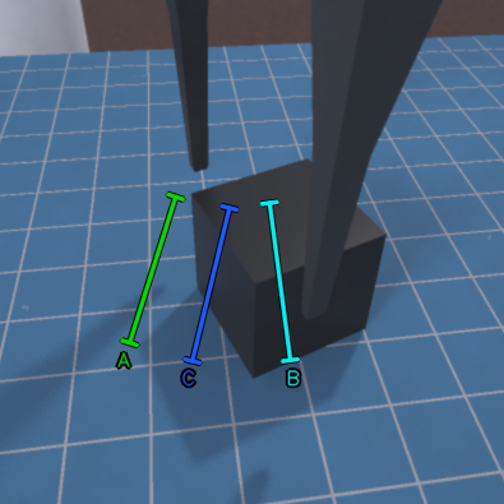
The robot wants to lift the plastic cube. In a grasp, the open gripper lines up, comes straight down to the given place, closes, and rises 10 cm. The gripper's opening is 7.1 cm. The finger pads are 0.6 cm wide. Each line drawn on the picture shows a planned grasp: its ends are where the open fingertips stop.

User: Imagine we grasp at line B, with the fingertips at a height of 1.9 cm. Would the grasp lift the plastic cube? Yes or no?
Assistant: Yes
